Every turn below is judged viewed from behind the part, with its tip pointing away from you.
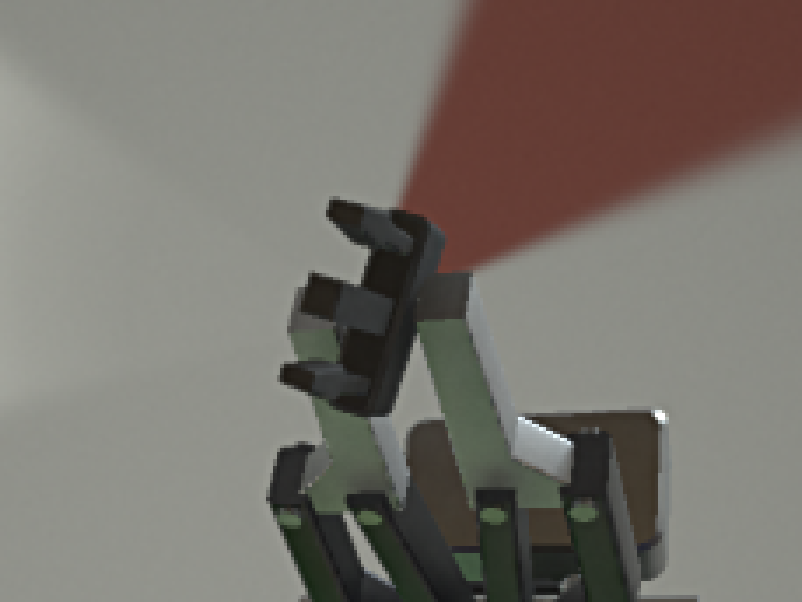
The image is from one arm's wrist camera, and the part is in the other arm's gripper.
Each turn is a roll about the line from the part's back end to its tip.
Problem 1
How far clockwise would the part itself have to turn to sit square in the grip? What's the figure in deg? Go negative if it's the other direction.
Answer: +20
